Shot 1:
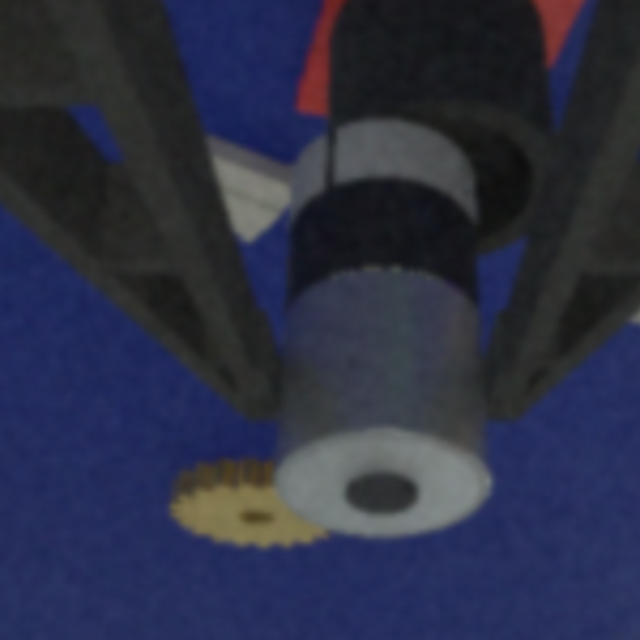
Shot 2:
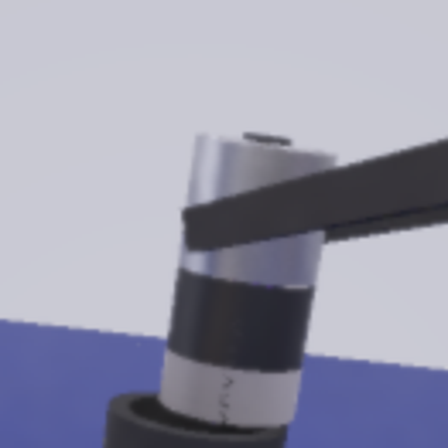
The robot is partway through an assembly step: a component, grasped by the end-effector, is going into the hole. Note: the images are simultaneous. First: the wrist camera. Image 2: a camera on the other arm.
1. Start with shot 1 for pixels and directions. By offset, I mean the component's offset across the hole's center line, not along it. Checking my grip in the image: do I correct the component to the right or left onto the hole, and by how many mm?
Right, 8.5 mm

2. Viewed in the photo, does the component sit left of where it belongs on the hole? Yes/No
Yes
